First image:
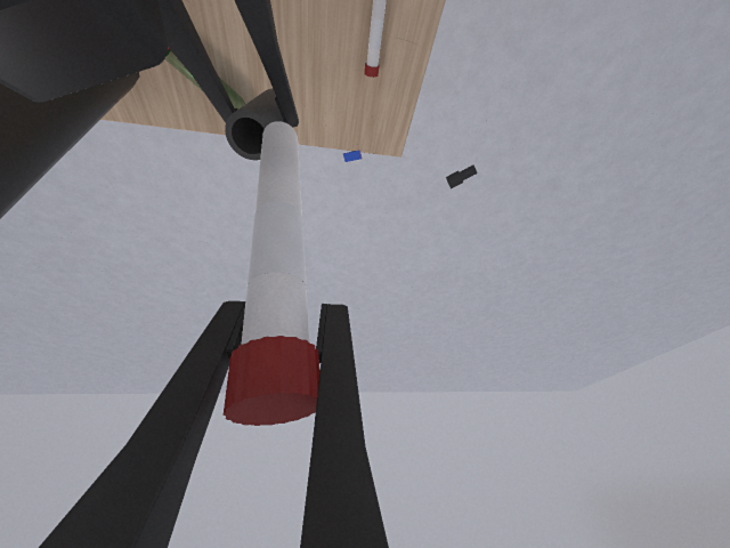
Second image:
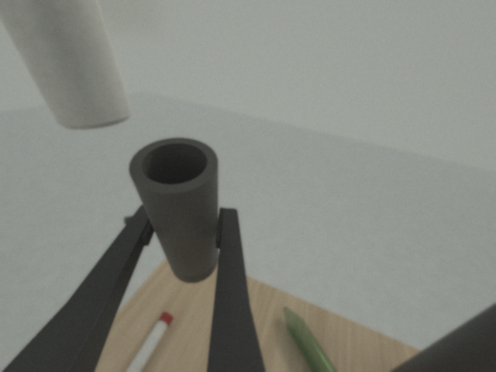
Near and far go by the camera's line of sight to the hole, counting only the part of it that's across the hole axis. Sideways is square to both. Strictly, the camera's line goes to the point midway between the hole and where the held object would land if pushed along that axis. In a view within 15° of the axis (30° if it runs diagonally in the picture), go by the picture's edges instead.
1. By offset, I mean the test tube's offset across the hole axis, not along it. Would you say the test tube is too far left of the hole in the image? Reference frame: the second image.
Yes
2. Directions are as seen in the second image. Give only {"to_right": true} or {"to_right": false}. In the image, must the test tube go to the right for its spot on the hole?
{"to_right": true}
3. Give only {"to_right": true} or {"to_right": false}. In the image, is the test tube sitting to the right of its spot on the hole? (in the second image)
{"to_right": false}
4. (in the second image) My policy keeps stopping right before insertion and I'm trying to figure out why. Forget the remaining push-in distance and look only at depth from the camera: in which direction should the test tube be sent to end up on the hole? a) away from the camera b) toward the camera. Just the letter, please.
b
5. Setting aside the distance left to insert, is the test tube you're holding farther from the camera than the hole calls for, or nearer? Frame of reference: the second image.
Farther
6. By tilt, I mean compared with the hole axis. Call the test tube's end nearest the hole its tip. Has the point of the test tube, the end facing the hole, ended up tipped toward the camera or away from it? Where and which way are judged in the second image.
Toward the camera
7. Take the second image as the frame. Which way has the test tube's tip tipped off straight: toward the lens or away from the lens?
Toward the lens, by 13°.
